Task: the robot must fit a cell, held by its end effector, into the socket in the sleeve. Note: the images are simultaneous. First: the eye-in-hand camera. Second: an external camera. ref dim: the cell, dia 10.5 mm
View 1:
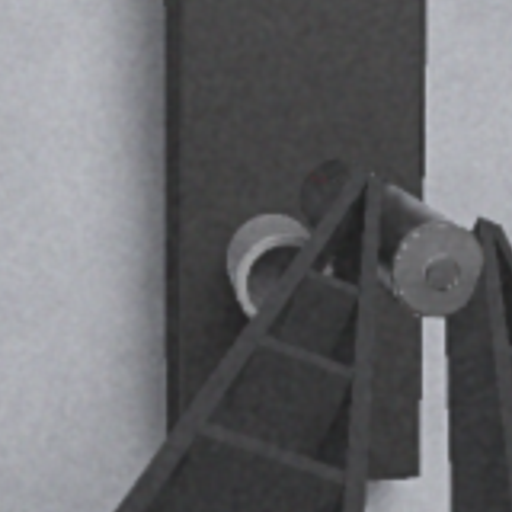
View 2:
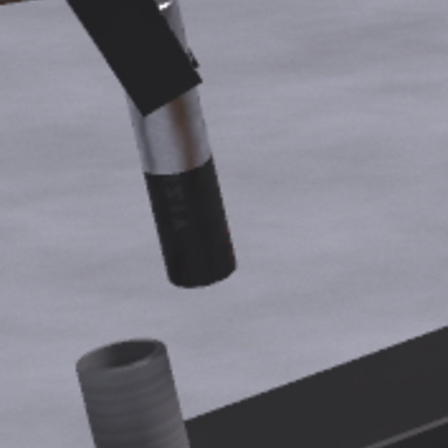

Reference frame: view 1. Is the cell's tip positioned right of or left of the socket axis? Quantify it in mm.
Right, 6.0 mm
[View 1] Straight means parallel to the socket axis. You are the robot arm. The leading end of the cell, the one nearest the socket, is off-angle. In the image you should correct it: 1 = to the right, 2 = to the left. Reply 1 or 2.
1
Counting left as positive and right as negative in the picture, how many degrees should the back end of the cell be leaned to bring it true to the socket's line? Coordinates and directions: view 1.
6°
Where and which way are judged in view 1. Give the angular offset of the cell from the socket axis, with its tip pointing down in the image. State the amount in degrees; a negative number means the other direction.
-2
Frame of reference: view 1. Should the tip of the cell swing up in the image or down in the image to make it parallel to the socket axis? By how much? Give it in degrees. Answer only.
Down, 2°
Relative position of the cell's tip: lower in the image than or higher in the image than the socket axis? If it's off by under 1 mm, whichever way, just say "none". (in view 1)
Higher
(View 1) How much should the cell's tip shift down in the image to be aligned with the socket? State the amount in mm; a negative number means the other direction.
13.5
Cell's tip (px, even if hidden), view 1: [336, 196]
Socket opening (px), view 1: [285, 282]
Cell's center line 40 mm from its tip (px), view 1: [427, 262]
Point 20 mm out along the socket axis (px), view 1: [302, 314]
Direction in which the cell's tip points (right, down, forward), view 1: [-0.28, -0.12, 0.95]
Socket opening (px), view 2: [120, 354]
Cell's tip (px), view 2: [203, 274]
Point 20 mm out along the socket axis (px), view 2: [90, 229]
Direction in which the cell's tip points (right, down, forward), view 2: [0.17, 0.88, 0.44]
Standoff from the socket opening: 9.7 mm
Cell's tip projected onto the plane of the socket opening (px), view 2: [216, 334]
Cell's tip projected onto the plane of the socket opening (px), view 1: [326, 187]
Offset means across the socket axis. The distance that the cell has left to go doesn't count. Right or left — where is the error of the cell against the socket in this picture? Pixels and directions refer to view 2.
Right
